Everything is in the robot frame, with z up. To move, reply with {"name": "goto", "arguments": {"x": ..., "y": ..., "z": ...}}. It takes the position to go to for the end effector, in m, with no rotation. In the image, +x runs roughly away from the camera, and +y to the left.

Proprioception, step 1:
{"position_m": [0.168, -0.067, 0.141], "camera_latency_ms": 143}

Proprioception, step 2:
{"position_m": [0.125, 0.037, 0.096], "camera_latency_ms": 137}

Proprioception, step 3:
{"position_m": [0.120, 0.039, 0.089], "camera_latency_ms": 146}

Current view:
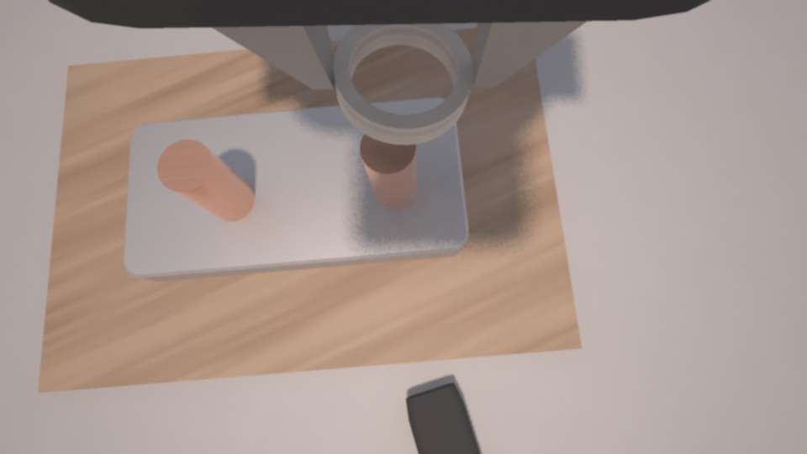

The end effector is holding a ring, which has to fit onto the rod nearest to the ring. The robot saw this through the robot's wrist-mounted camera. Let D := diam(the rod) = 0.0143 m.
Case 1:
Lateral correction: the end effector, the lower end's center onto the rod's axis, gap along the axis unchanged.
{"name": "goto", "arguments": {"x": 0.109, "y": 0.043, "z": 0.089}}
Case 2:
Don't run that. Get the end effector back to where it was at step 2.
{"name": "goto", "arguments": {"x": 0.125, "y": 0.037, "z": 0.096}}
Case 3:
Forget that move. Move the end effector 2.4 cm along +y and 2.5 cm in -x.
{"name": "goto", "arguments": {"x": 0.095, "y": 0.063, "z": 0.089}}
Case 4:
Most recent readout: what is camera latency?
146 ms
